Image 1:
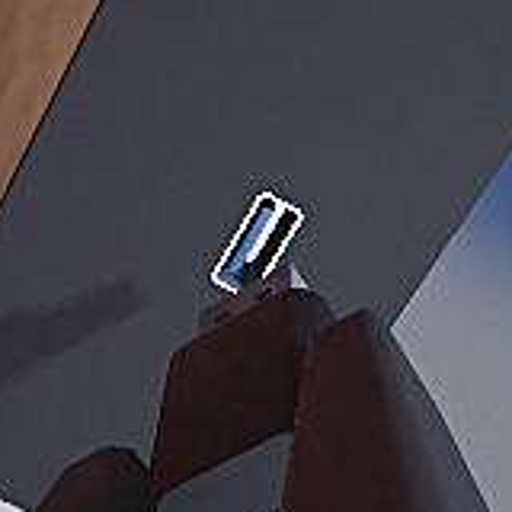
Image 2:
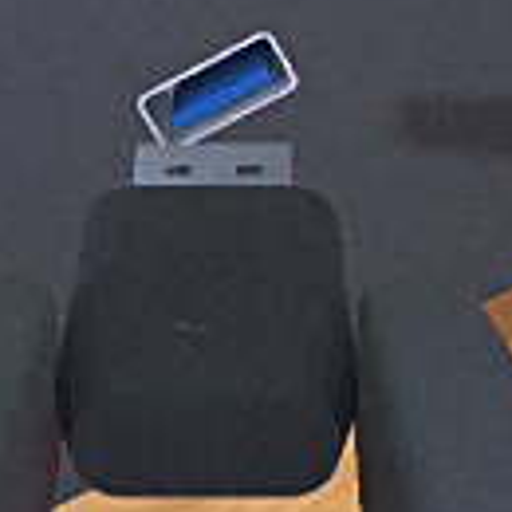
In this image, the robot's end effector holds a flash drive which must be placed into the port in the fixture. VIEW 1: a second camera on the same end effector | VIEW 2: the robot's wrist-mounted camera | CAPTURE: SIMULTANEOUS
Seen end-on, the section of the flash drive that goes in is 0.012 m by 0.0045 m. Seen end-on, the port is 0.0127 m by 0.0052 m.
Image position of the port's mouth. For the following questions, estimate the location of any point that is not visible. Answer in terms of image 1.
(256, 246)
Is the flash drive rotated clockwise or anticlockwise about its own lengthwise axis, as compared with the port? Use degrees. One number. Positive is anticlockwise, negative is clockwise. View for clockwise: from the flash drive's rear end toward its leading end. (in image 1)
-29
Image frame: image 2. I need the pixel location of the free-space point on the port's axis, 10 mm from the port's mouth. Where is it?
(215, 135)
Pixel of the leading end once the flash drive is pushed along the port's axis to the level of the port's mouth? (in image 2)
(217, 90)
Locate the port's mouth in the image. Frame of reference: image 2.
(217, 92)
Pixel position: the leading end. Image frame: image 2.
(214, 168)
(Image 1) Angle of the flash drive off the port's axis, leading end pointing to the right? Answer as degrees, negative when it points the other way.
0
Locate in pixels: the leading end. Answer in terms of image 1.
(254, 302)
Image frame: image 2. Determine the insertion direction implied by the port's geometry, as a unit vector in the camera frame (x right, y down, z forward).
[0.00, -0.43, 0.90]
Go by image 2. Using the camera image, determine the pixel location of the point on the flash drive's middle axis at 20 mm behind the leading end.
(210, 285)
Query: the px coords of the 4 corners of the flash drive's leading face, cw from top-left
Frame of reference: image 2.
(137, 142), (291, 142), (290, 194), (139, 194)
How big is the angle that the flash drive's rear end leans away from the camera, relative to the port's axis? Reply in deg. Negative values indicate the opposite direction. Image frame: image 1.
0
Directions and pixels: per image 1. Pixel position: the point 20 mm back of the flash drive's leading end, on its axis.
(250, 382)
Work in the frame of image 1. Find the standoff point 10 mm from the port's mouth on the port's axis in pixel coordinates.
(255, 276)
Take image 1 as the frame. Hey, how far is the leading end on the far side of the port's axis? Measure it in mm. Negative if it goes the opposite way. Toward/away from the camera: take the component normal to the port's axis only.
0.2
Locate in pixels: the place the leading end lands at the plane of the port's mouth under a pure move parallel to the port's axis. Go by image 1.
(257, 248)
